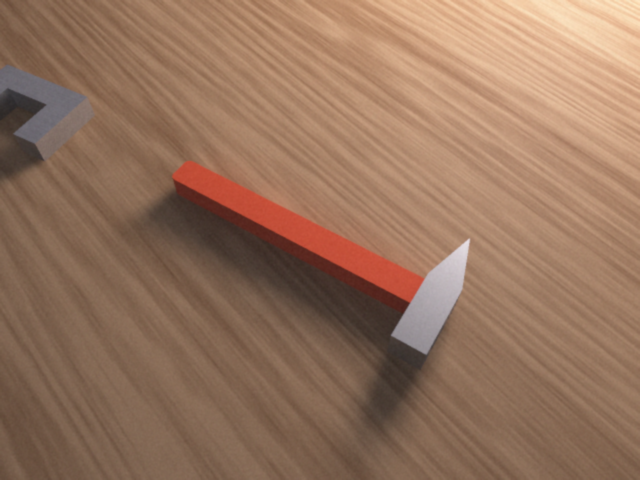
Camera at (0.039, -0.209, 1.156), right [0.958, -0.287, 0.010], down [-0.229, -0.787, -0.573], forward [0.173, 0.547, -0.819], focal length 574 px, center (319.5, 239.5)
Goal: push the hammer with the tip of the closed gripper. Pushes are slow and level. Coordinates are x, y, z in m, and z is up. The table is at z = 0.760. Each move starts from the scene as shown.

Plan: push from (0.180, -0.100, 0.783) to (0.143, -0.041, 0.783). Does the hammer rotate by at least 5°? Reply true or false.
true

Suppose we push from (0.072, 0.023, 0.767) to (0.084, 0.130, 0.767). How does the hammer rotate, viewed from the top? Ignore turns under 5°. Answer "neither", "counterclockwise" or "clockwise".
clockwise

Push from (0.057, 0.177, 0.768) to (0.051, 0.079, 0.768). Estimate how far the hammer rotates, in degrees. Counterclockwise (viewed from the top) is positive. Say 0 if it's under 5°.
16

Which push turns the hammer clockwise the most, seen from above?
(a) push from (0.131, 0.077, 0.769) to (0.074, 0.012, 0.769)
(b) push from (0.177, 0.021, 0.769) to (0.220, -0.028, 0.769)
(b)

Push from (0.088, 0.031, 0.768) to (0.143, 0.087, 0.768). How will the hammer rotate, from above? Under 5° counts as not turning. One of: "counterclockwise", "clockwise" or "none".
clockwise

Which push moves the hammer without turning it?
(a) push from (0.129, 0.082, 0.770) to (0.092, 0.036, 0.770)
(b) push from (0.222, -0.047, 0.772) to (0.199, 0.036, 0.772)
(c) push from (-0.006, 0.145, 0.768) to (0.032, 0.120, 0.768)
(c)

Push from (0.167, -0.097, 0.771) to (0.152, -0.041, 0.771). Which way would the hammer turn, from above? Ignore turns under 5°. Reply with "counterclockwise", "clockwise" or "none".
clockwise

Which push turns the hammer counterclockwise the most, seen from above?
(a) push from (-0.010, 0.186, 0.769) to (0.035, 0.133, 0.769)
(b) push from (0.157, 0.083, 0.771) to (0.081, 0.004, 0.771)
(b)
